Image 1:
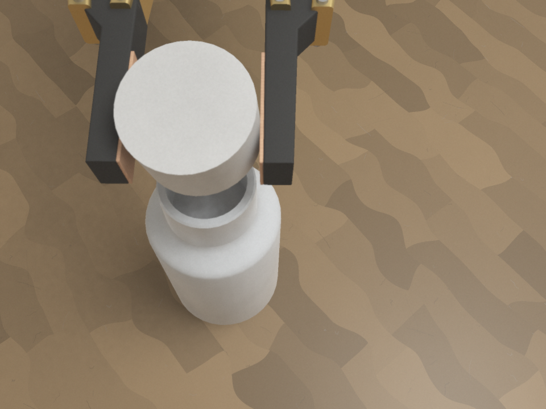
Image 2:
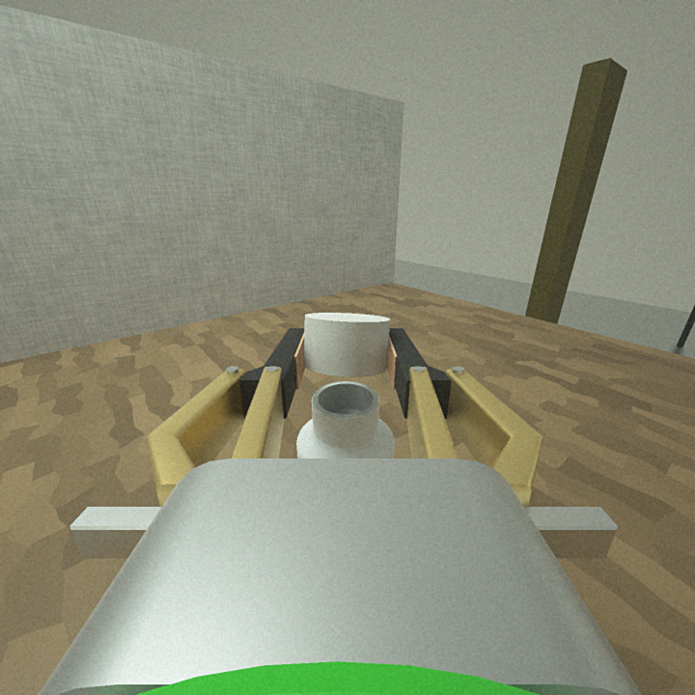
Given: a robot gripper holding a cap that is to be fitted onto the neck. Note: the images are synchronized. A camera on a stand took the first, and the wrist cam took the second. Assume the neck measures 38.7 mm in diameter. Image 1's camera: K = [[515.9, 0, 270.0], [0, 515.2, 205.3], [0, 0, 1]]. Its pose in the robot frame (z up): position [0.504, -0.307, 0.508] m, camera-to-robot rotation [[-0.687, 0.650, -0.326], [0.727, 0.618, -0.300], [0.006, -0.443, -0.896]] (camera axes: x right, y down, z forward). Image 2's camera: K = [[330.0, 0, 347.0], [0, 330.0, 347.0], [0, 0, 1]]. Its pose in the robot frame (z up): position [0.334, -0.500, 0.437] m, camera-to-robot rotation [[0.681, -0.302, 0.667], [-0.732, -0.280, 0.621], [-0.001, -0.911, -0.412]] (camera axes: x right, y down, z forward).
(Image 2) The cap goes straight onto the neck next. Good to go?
Not yet. Swing the cap's tail end 3 degrees to the left and 13 degrees nearer to the camera, pivoting on its bottom. Move the cap 5.3 mm further from the camera. Then slide it straight on.
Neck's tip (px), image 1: x=206, y=181
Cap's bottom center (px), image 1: x=200, y=136
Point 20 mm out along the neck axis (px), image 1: x=200, y=154
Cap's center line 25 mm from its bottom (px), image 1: x=185, y=106
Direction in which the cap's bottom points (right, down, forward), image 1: [0.04, 0.22, 0.97]
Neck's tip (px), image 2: x=345, y=397
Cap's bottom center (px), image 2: x=345, y=365
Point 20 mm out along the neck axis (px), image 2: x=345, y=366
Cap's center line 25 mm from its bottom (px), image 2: x=347, y=318
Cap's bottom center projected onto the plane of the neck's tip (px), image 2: x=345, y=403
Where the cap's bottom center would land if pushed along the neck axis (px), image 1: x=207, y=169
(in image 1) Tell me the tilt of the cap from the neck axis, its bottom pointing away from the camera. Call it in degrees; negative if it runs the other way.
12
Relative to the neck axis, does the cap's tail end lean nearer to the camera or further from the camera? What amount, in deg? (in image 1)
Nearer, 12 degrees
